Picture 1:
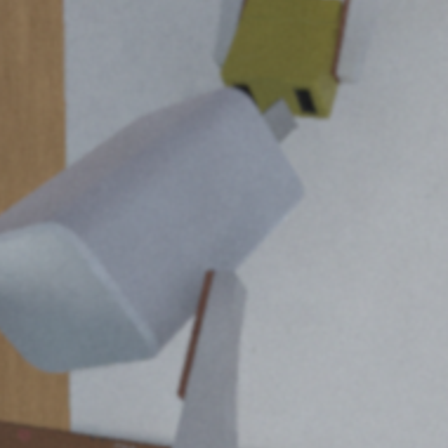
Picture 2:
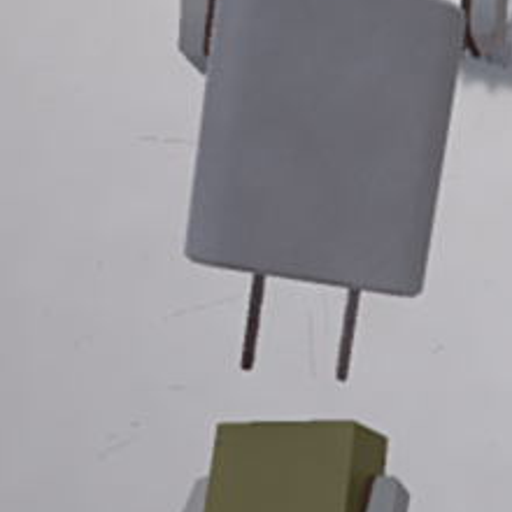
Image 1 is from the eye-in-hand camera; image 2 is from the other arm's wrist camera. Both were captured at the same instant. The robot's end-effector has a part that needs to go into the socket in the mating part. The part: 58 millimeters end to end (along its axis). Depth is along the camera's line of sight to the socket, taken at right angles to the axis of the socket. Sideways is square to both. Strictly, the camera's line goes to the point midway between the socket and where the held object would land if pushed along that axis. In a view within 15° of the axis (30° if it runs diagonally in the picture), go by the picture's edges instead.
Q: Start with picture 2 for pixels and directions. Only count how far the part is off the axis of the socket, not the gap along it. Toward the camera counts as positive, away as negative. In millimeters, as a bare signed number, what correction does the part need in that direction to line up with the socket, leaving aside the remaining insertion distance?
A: -2.9
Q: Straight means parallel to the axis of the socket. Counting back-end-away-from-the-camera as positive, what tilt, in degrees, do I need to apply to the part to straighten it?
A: 26 degrees
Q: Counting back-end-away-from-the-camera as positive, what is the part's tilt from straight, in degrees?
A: -26 degrees
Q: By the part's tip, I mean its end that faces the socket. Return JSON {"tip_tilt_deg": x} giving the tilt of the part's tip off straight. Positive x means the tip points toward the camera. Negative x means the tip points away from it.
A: {"tip_tilt_deg": -26}
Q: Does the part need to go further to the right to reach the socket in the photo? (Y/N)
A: Y
